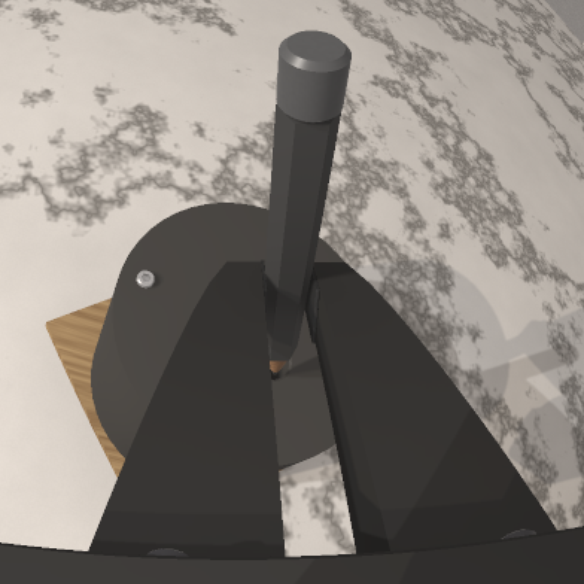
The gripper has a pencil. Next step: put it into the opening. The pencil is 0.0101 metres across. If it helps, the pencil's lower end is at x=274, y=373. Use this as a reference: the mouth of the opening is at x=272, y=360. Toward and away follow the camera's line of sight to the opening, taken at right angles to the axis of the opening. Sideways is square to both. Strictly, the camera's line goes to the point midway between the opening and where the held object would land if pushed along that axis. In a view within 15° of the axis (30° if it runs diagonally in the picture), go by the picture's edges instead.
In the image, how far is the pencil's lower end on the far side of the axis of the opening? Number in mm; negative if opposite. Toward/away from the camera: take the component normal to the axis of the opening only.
-3.4
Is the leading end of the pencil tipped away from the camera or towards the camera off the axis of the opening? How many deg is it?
away, 12°
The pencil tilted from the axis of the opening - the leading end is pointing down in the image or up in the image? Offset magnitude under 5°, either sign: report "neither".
down
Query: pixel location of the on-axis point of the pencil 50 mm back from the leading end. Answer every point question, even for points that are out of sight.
x=287, y=279
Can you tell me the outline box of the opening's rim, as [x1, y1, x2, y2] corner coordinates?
[254, 342, 289, 378]
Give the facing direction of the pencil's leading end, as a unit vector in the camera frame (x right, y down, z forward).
[0.00, 0.51, 0.86]
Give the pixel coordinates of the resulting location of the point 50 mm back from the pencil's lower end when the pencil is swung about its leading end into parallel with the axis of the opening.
x=363, y=302
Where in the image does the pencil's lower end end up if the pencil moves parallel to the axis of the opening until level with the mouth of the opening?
x=271, y=375
